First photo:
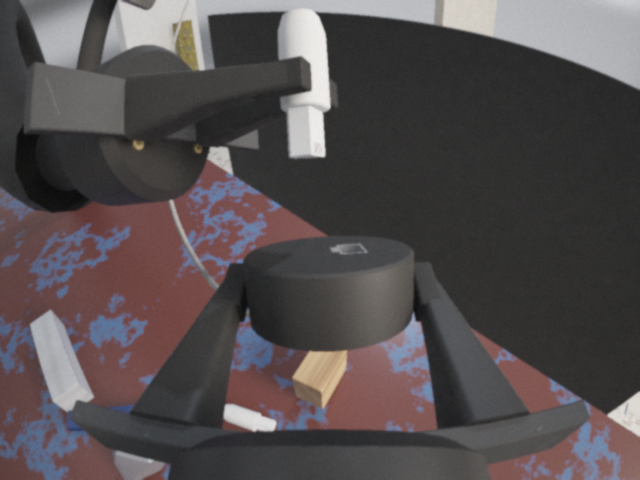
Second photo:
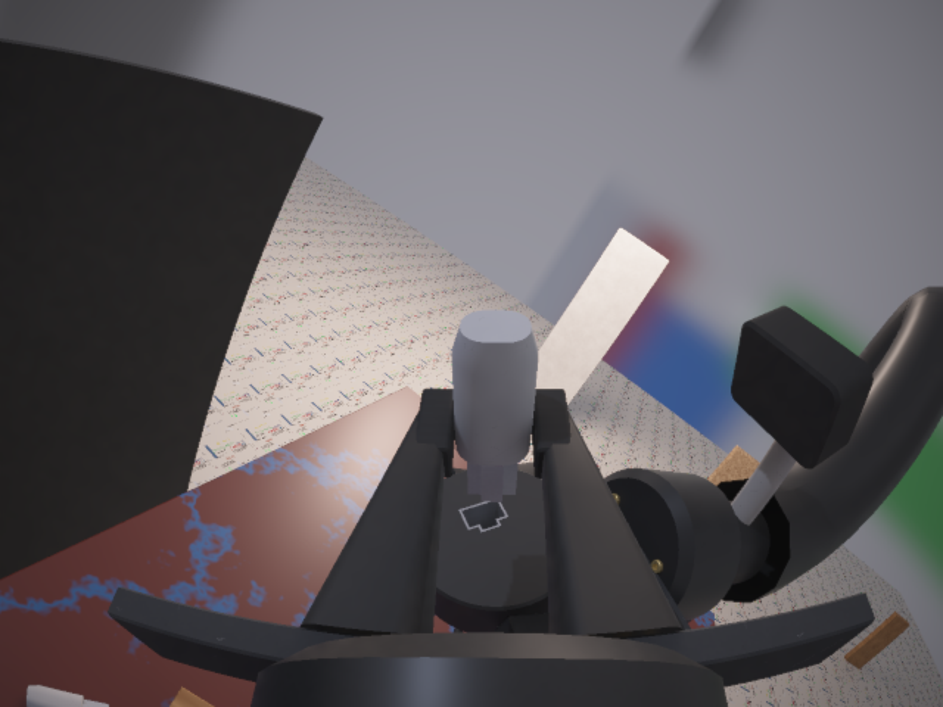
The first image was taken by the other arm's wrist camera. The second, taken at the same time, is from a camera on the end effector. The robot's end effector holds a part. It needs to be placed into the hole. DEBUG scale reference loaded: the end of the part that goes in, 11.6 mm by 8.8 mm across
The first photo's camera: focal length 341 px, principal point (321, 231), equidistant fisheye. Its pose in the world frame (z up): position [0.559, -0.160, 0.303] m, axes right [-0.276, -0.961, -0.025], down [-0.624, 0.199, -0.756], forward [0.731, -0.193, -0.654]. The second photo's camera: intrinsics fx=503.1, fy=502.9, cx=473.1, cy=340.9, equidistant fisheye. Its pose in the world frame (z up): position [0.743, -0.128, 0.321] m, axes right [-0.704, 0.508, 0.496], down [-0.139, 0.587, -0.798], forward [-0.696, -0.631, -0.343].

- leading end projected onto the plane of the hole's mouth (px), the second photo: (488, 545)
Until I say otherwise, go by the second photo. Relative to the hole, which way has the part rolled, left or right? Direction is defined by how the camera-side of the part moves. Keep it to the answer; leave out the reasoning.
left
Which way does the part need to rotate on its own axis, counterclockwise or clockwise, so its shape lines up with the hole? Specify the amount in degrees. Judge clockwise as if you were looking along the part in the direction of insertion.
counterclockwise, 23.4°
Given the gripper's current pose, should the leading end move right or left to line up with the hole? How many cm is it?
left, 0.20 cm
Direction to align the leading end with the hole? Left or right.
left
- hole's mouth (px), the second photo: (483, 513)
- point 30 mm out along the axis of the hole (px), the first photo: (346, 151)
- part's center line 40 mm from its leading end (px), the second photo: (495, 357)
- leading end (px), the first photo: (308, 156)
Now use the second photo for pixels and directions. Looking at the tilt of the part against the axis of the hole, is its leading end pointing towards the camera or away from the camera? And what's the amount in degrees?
away, 0.6°
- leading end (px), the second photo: (491, 484)
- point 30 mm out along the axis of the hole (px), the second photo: (485, 448)
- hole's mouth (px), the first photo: (350, 248)
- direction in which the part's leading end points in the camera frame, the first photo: [0.06, 0.99, 0.15]
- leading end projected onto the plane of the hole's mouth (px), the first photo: (313, 249)
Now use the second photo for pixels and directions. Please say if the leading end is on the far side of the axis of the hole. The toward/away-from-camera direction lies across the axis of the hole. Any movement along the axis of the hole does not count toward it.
no
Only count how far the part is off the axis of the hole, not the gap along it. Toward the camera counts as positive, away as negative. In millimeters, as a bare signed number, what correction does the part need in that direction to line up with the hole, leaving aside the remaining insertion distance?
-11.7
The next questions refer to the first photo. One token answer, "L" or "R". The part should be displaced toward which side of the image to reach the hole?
R
